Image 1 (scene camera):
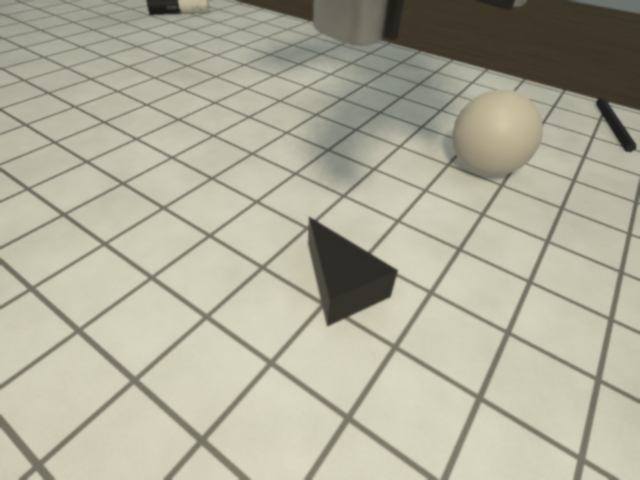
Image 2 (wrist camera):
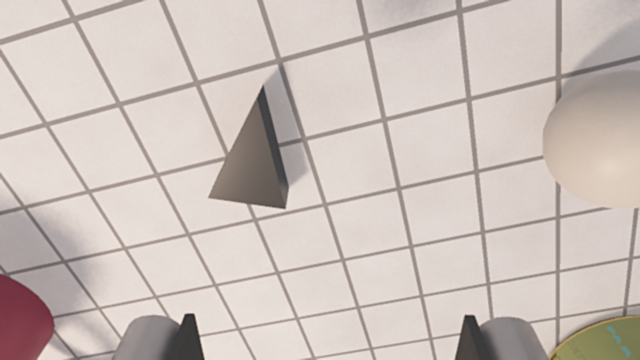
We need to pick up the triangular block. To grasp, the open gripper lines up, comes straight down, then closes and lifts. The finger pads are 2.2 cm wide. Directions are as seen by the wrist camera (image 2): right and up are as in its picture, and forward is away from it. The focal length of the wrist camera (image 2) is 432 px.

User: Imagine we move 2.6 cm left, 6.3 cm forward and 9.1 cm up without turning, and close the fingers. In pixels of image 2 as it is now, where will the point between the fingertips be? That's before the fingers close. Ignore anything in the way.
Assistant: [255, 34]

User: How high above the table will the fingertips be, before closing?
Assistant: 0.7 cm

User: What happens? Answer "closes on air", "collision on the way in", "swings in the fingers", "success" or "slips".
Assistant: closes on air

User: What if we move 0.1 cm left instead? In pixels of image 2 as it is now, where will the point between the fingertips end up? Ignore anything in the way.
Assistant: [326, 346]

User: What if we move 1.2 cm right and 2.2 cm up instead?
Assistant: [381, 248]

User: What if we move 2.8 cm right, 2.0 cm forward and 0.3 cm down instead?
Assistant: [433, 327]

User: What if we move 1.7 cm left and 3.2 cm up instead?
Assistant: [250, 202]

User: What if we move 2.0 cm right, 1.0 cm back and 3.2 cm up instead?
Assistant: [429, 205]
